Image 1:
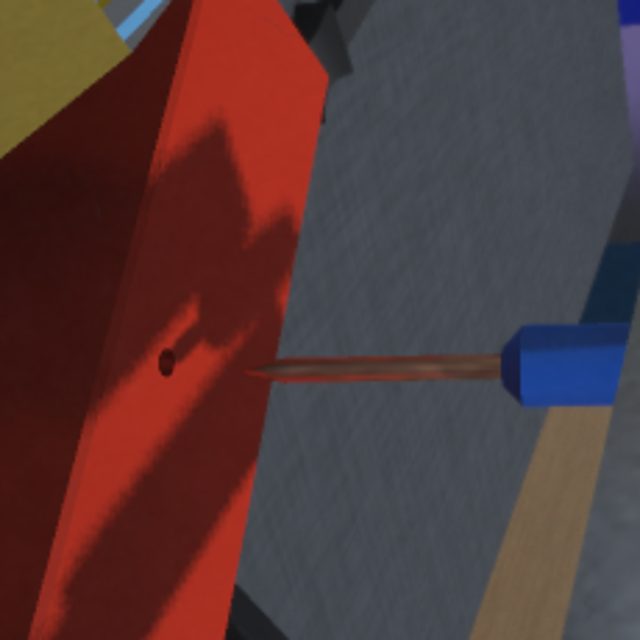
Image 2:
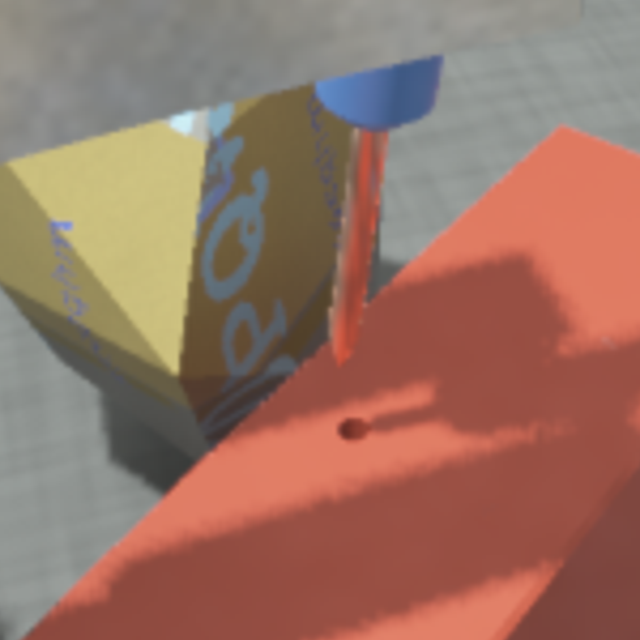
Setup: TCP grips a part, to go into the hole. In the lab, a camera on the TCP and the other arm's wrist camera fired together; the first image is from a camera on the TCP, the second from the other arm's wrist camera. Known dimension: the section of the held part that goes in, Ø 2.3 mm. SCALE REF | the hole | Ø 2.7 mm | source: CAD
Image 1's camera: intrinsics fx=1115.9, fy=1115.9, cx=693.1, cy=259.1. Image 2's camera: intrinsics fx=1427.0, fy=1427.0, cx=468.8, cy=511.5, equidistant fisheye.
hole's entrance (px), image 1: [166, 362]
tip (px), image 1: [245, 371]
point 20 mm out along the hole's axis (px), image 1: [374, 357]
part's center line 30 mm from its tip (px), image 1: [573, 365]
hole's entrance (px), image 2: [353, 429]
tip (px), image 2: [340, 365]
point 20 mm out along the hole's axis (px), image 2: [340, 232]
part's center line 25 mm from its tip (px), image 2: [375, 95]
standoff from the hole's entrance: 7.9 mm
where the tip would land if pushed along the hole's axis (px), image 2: [345, 437]
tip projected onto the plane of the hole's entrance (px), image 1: [164, 373]
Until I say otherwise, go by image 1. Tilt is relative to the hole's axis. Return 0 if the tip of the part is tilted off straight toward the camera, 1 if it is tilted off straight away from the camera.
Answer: 0
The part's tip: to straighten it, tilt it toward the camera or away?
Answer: Away, by 8°.
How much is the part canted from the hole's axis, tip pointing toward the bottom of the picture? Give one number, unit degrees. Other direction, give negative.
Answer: 0
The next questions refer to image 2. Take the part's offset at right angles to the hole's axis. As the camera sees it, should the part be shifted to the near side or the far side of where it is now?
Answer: the far side
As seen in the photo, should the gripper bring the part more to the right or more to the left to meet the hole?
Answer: It should bring it more to the right.
